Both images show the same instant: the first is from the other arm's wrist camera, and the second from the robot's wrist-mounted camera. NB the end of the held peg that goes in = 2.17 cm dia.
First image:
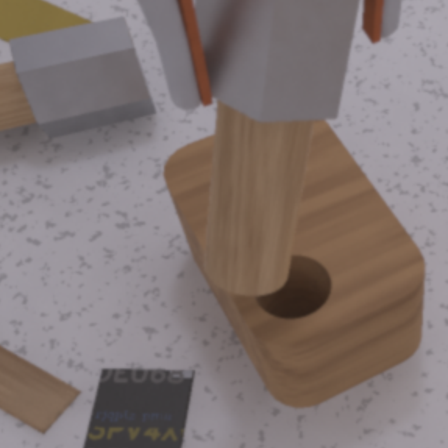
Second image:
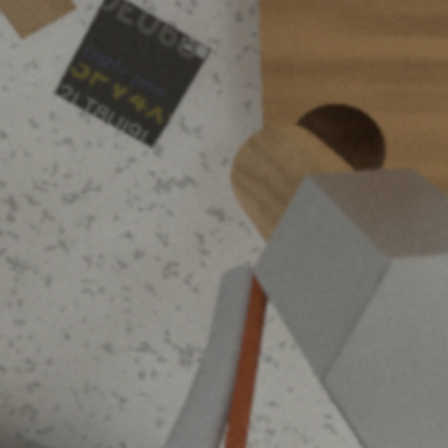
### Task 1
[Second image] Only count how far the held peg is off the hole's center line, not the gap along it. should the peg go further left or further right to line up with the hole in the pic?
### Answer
further right

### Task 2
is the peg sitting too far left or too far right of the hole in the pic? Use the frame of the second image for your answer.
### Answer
too far left

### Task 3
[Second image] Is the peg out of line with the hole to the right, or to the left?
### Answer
left

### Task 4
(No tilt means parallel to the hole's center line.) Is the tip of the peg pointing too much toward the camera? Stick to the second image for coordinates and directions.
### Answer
No

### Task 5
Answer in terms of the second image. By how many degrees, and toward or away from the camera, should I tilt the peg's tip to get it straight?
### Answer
11 degrees, toward the camera.

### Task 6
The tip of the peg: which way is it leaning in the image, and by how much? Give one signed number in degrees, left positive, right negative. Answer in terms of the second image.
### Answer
18°

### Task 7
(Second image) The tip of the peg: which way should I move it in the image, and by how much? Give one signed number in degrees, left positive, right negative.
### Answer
-18°
